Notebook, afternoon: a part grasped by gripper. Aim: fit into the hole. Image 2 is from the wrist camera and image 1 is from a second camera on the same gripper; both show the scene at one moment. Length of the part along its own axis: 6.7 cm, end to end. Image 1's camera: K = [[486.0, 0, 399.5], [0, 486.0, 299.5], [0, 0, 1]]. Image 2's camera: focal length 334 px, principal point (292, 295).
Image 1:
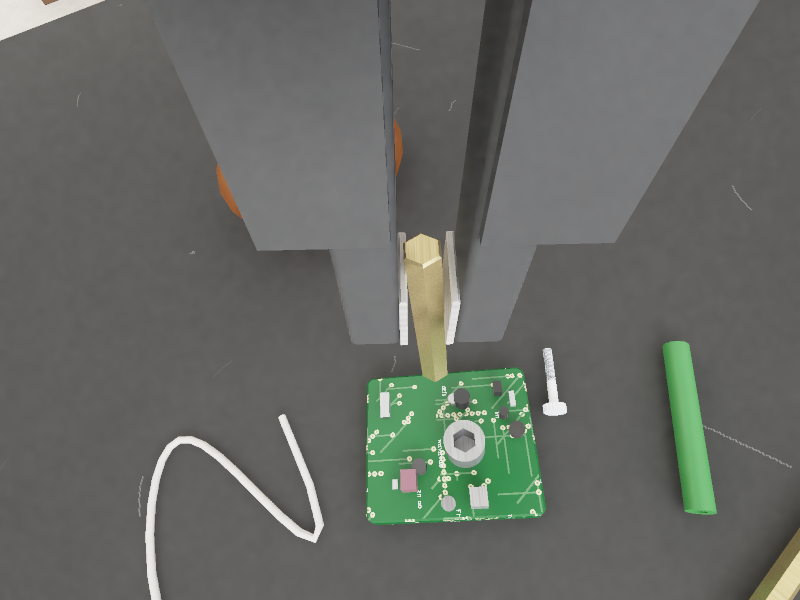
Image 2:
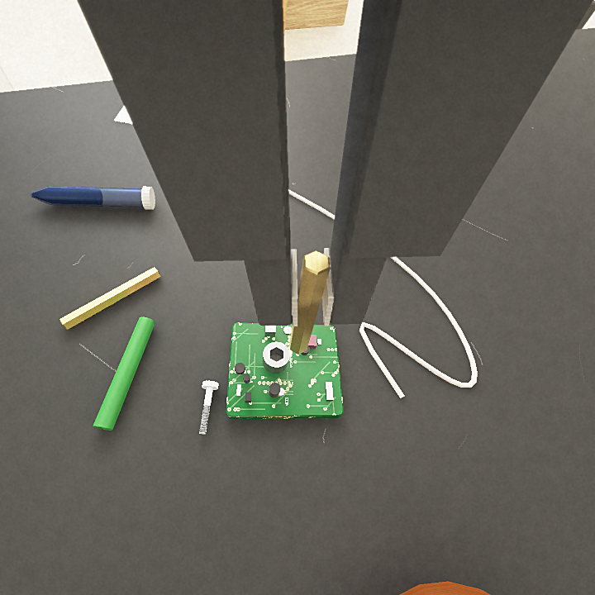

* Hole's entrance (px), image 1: (464, 440)
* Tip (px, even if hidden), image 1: (434, 369)
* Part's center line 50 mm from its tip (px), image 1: (426, 290)
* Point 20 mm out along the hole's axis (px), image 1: (462, 426)
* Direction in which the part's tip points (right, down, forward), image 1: [0.10, 0.50, 0.86]
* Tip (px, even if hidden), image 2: (298, 345)
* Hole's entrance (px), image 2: (276, 354)
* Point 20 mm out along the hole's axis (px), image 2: (279, 341)
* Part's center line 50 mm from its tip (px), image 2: (310, 290)
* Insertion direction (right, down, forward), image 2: [-0.11, 0.51, 0.85]
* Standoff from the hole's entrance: 44.1 mm
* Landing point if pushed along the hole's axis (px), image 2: (288, 374)
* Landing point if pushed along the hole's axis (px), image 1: (443, 410)
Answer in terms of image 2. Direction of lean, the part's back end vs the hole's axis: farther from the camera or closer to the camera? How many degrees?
Closer, 1 deg
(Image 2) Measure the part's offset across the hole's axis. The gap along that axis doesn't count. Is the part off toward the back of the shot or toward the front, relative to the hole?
Toward the front
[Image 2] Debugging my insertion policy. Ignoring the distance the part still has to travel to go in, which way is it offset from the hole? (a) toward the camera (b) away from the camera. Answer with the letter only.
a
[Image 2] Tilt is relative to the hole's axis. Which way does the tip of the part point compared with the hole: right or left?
Right
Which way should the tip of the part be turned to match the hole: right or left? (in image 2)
Left
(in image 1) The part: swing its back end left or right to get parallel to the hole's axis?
Left
